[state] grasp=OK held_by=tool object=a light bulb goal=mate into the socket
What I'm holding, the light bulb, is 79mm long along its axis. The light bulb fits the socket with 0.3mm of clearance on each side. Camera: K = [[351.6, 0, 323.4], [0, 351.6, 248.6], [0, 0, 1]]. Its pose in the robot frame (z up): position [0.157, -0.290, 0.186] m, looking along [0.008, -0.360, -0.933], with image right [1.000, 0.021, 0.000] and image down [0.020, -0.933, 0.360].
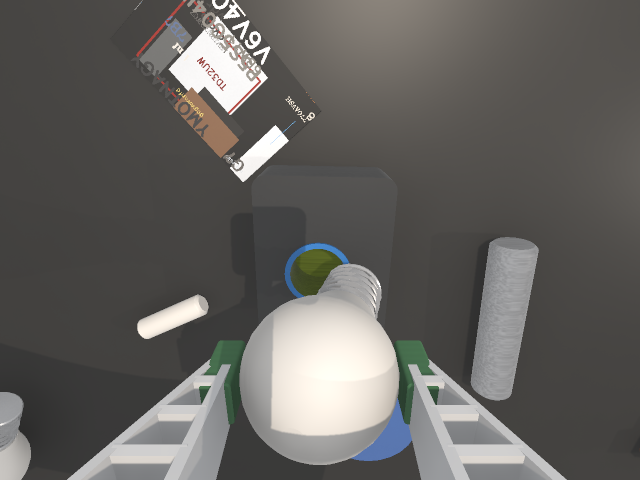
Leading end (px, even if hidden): (353, 289)
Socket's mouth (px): (318, 274)
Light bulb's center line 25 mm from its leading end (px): (341, 319)
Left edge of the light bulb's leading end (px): (327, 287)
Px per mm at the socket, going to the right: 2.1
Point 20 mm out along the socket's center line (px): (317, 295)
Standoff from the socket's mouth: 12.6 mm
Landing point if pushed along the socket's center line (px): (351, 276)

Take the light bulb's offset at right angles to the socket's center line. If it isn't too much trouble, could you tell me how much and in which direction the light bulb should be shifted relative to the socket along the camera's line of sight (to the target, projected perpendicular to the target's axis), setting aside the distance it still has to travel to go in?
2.1 mm toward the camera

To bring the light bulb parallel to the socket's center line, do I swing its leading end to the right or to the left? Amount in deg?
15° left

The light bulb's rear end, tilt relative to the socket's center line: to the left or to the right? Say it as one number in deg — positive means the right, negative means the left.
-15

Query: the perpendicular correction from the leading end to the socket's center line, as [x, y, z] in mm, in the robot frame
[-15.8, 0.6, 0.0]

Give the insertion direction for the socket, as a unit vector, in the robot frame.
[0.00, 0.00, -1.00]
